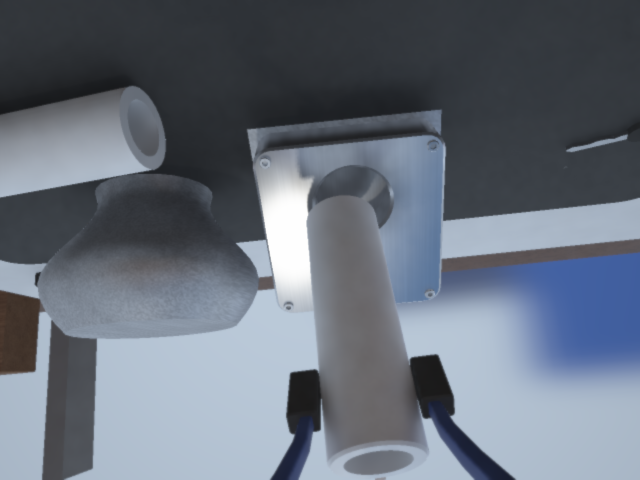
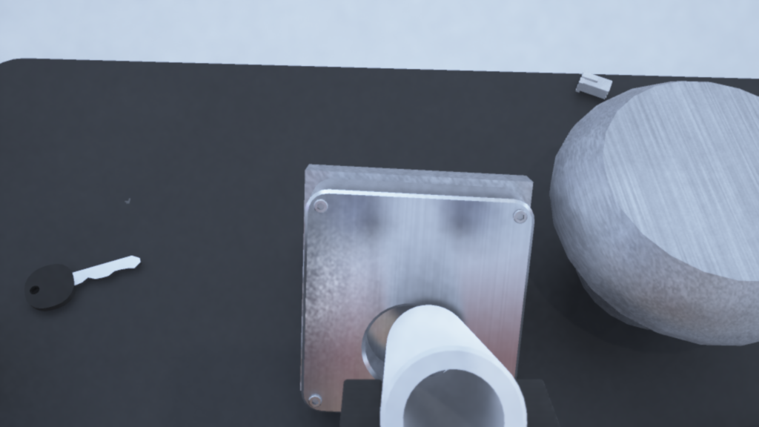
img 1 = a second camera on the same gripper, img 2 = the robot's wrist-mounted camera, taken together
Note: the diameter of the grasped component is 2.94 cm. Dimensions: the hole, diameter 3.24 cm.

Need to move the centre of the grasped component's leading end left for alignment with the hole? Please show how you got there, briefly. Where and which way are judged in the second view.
Tip at (428, 347), hole at (409, 348)
Gap along the axis ≈ 7.2 mm
Pushed straight in, it lands at (427, 338)
Its miss has a component of 18.6 px right
Scale that way ≈ 2.78 px/mm
Offset = 18.6 / 2.78 = 6.7 mm
Final answer: yes
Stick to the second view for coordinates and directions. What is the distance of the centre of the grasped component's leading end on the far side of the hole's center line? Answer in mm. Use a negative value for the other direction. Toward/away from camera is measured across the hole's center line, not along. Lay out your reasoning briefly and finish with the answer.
The second view: tip at (428, 347), hole at (409, 348)
The first view: tip at (340, 221), hole at (353, 203)
Let g be the gap along the axis, d the offset away from the second view's camera, and s the offset to the right in the second view
s ≈ 6.7 mm
In the second view it looks 0.1 mm out along the axis: 0.44 g + 0.9 d - 0.03 s = 0.1
In the first view it looks 6.4 mm out along the axis: 0.45 g - 0.89 d + 0.05 s = 6.4
Solving: g = 7.2 mm, d = -3.2 mm
Final answer: -3.2
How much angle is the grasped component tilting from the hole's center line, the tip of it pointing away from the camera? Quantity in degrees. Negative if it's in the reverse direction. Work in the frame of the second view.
18
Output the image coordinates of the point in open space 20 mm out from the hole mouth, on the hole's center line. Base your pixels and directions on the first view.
(357, 225)
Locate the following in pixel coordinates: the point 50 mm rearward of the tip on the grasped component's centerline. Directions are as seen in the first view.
(356, 322)
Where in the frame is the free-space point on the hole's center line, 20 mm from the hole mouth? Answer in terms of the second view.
(411, 375)
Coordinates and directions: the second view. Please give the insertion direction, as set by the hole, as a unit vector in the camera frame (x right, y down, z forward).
[0.01, -0.25, 0.97]
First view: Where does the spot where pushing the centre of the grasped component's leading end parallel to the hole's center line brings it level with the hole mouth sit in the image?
(339, 213)
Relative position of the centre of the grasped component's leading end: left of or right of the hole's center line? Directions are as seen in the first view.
left
